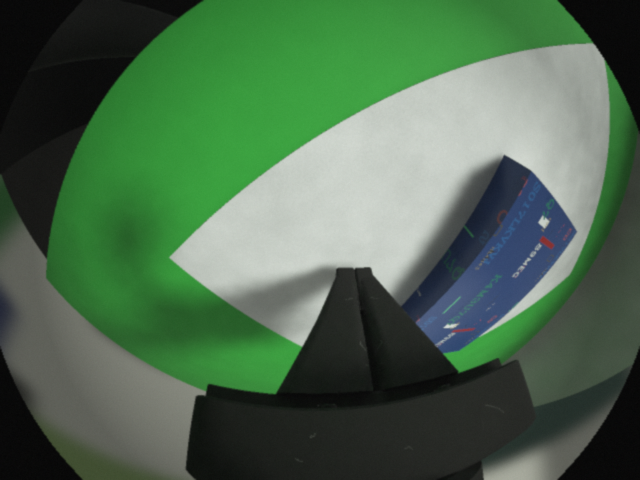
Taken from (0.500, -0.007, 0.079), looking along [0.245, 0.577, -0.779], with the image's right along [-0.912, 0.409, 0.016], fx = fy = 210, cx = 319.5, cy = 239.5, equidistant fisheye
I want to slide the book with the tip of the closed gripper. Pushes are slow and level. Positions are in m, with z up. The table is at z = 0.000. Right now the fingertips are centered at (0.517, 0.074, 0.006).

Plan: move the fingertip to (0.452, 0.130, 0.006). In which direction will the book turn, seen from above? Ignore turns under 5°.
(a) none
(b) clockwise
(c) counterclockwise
a
